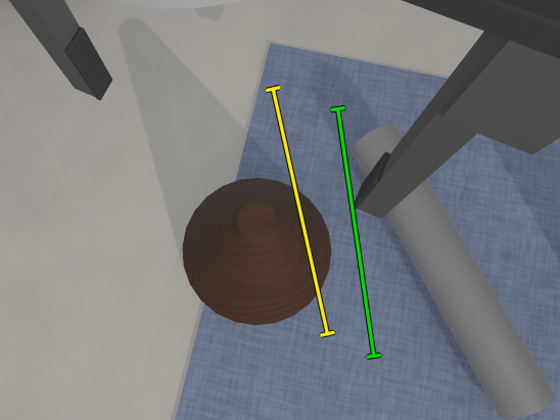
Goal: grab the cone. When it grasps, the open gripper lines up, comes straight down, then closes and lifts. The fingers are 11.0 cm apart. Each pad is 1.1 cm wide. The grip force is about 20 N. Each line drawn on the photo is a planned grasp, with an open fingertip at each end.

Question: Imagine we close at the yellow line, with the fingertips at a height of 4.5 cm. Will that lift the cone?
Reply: No.
